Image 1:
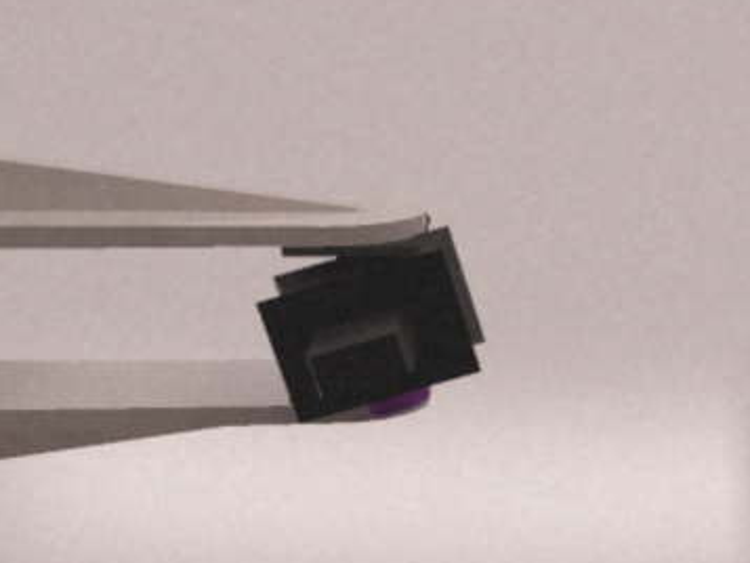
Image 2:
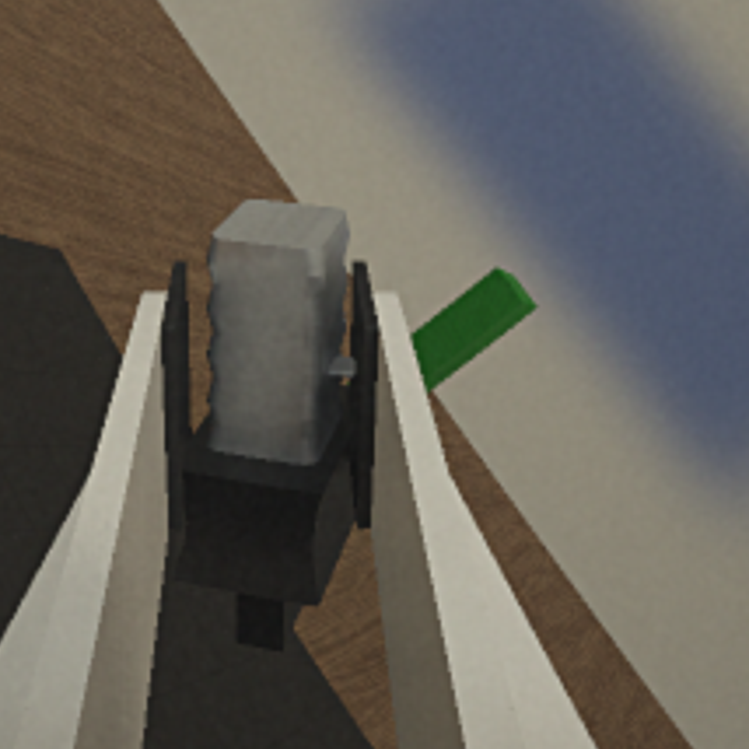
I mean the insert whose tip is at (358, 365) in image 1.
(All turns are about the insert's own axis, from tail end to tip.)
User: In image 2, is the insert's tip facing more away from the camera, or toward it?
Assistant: Away
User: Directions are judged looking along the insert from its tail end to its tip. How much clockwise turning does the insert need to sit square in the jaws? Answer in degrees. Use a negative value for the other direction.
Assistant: -16
